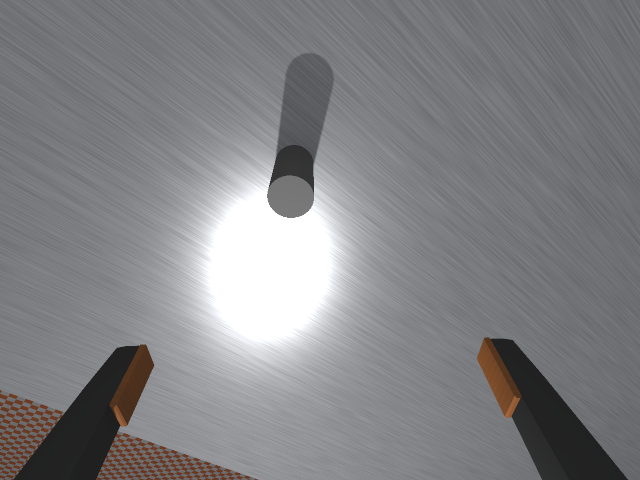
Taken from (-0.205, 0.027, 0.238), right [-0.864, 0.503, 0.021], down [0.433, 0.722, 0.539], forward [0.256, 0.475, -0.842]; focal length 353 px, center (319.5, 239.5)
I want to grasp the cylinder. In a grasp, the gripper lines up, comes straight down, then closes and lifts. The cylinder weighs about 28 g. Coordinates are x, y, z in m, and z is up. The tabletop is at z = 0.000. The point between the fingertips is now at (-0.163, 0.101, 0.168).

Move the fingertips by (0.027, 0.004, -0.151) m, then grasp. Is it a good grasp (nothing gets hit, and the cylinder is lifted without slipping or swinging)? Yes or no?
No

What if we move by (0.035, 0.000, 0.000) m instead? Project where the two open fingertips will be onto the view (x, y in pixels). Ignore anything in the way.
(70, 392) and (374, 385)
